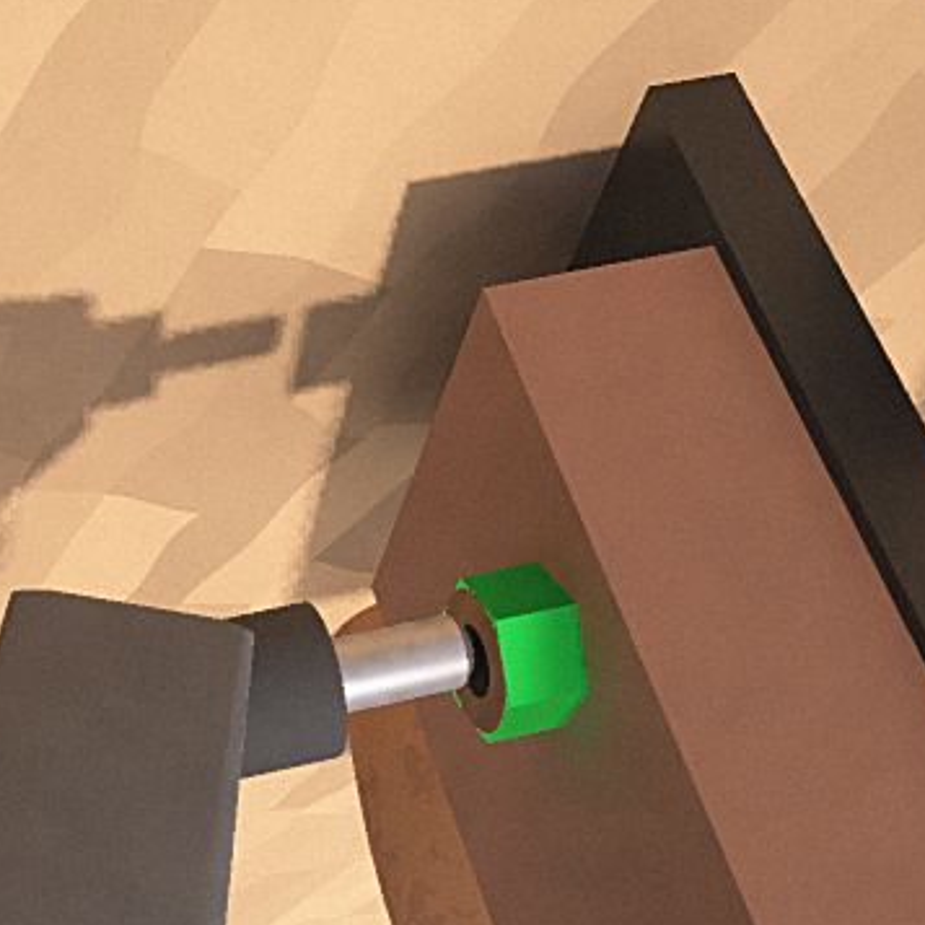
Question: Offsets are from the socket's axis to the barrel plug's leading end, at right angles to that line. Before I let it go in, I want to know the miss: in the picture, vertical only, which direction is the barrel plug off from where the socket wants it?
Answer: Up
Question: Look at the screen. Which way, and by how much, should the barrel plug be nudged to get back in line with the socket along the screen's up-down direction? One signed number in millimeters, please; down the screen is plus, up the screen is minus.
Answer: +1.0 mm
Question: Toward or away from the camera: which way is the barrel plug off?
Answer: Toward the camera
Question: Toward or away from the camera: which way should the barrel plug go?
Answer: Away from the camera
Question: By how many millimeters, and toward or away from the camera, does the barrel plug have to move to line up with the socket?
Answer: 2.9 mm away from the camera.
